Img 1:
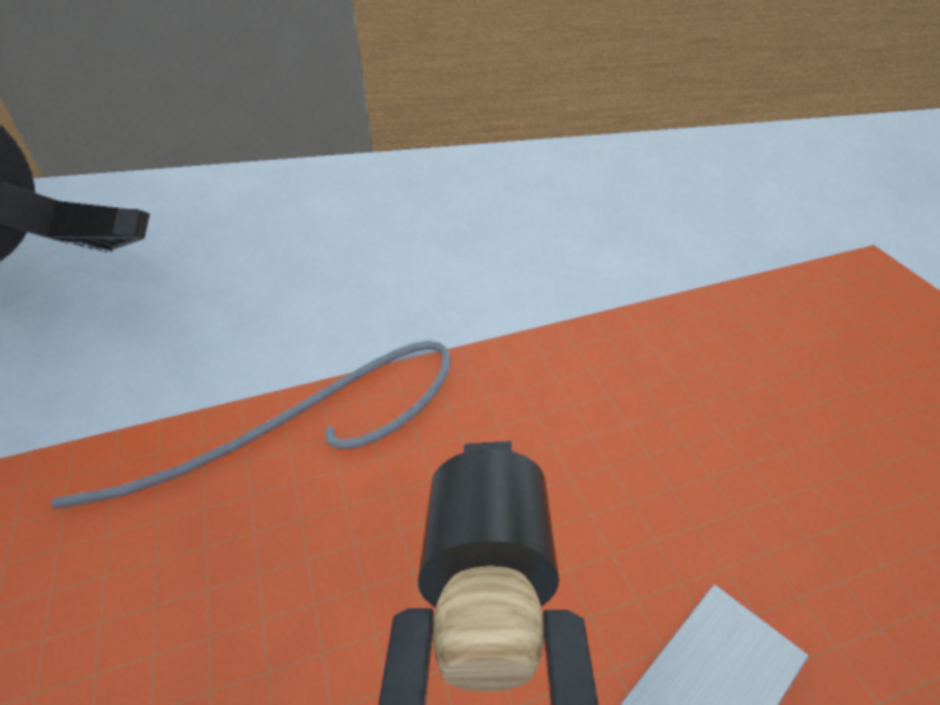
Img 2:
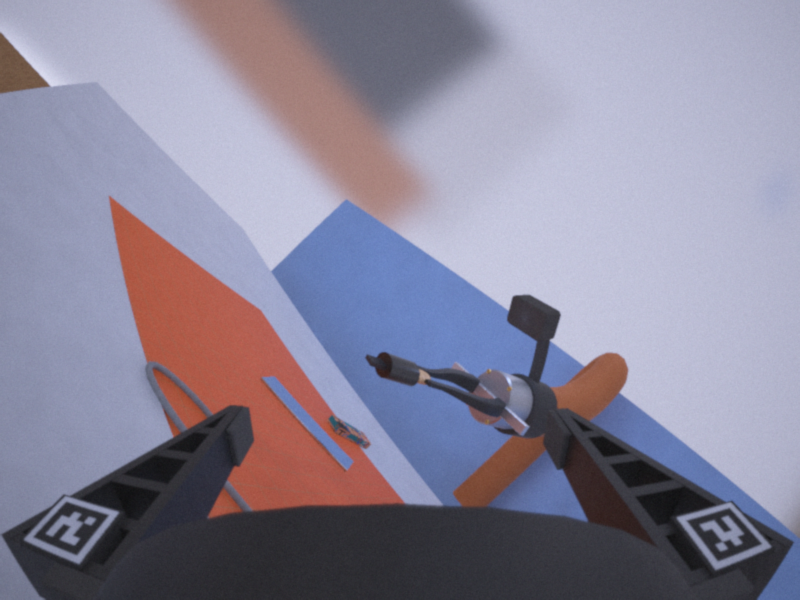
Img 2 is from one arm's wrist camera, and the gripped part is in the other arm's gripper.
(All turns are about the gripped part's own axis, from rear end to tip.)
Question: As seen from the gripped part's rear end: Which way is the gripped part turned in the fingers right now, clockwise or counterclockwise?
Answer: Counterclockwise
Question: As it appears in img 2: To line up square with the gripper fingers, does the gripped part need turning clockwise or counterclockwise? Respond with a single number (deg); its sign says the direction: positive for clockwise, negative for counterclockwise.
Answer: -4.1
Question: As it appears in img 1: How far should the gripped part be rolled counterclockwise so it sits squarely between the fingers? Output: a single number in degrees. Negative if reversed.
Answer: -4.1
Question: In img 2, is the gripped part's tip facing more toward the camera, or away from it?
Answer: Toward
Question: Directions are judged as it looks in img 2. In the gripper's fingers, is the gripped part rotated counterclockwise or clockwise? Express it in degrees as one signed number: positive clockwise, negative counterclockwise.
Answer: +4.1
